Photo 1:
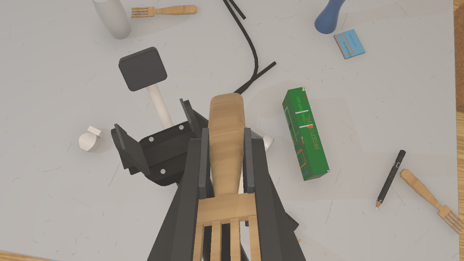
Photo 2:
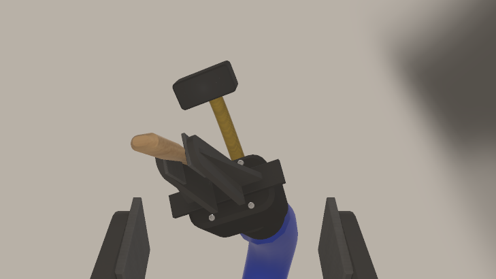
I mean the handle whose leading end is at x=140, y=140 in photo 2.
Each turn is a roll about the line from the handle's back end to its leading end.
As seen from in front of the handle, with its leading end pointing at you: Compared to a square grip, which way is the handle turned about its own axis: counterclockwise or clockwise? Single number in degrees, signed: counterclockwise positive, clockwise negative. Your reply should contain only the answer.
-11
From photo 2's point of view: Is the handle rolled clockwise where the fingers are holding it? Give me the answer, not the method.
Yes
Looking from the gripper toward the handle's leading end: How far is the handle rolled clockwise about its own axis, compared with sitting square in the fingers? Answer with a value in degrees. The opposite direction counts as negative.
-11
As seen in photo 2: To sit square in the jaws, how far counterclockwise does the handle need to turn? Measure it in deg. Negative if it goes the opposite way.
+11
